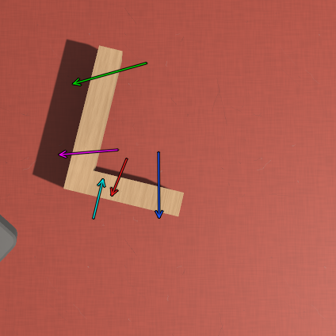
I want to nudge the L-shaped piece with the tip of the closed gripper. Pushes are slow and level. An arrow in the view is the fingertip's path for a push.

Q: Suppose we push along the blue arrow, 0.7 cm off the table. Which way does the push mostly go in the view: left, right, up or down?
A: down

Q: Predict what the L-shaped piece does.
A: It slides, and turns clockwise by about 25° (seen from above).
